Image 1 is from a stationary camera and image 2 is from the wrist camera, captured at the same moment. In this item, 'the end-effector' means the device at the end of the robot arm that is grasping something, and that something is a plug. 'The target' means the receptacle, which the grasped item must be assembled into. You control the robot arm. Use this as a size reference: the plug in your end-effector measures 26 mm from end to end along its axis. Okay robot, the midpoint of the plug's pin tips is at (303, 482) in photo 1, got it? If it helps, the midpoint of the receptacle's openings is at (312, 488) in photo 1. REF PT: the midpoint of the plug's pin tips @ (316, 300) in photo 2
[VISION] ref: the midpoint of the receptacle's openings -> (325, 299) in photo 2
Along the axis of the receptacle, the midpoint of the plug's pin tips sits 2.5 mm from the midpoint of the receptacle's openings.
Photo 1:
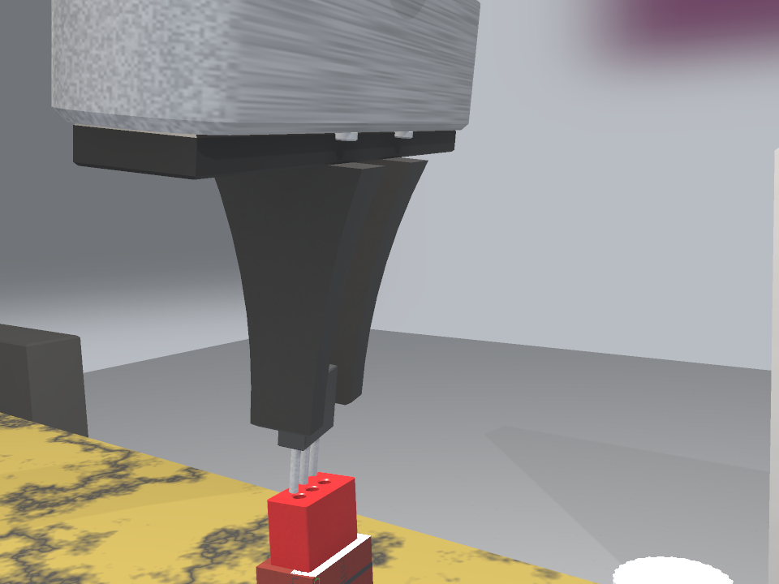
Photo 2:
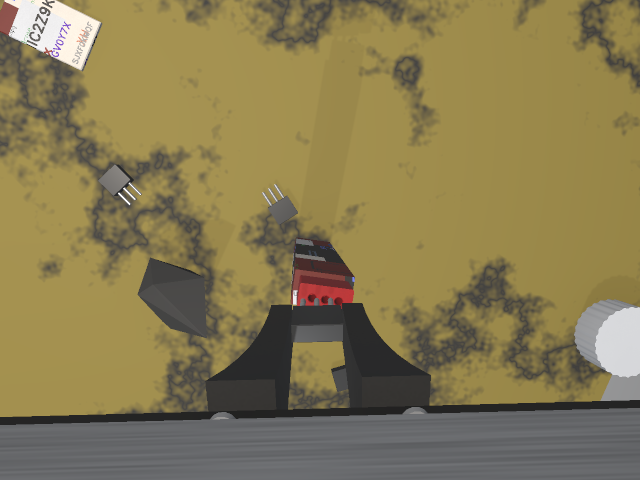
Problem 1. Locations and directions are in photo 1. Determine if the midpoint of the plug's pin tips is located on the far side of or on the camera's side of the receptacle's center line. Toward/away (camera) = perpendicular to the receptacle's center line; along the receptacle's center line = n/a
Camera's side
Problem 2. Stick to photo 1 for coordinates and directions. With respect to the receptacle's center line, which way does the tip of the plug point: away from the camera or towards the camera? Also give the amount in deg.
Away, 6°
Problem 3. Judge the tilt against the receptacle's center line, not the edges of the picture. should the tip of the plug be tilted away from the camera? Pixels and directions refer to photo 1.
no
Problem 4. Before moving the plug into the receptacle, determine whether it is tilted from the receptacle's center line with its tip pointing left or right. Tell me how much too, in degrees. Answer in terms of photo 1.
Left, 6°
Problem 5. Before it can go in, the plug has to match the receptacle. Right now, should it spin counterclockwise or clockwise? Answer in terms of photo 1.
clockwise
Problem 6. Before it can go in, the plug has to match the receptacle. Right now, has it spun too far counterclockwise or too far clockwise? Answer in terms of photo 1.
counterclockwise
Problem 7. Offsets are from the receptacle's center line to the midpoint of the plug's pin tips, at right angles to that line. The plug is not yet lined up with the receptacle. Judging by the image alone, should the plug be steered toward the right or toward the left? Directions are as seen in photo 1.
Toward the right
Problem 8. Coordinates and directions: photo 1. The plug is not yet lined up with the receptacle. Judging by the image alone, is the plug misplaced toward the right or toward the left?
Toward the left
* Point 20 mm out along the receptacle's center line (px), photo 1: (308, 401)
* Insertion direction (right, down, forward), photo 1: [0.04, 0.99, 0.12]
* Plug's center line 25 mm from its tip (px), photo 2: (317, 332)
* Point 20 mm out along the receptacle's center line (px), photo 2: (329, 315)
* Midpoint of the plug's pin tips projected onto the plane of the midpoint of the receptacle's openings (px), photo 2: (316, 298)
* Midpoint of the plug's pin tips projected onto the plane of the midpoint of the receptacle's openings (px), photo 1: (303, 493)
